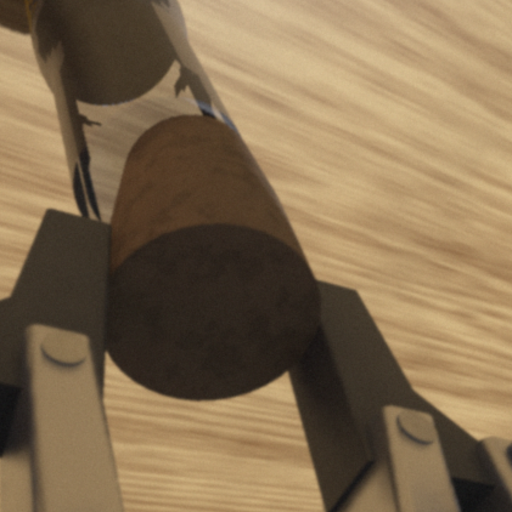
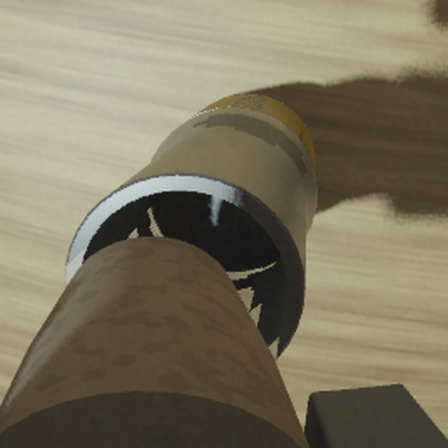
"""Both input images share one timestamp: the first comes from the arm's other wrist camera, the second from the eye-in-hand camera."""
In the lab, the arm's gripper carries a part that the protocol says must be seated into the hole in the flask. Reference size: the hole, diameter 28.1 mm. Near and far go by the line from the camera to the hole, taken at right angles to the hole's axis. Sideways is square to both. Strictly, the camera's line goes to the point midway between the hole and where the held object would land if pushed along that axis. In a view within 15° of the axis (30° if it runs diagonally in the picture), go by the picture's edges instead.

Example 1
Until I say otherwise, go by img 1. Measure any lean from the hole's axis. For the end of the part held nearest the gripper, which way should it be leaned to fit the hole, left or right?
right
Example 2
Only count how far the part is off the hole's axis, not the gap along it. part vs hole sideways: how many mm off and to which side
5 mm, right
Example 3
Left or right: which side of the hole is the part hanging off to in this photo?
right
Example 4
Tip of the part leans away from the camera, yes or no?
Yes
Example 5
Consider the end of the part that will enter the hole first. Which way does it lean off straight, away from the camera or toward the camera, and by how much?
Away from the camera, 10°
